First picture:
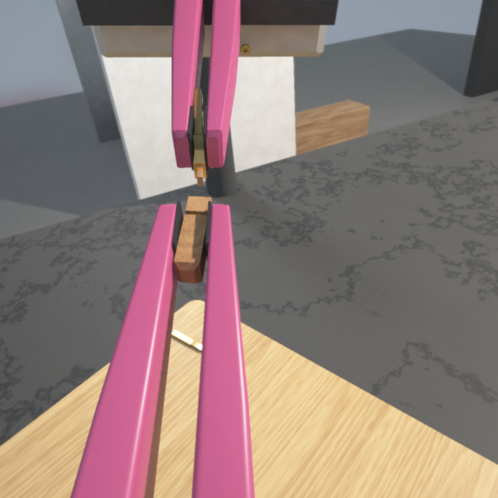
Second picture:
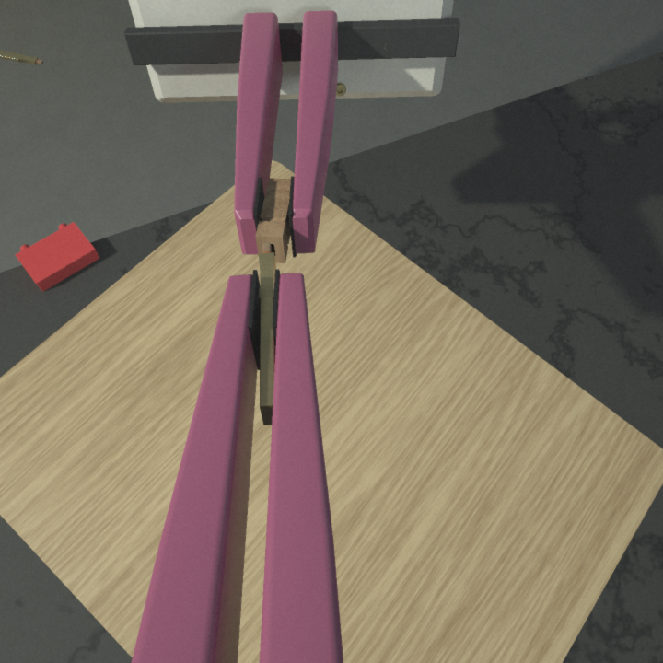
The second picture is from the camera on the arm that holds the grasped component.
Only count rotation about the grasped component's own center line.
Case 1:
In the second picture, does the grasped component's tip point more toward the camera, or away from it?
away
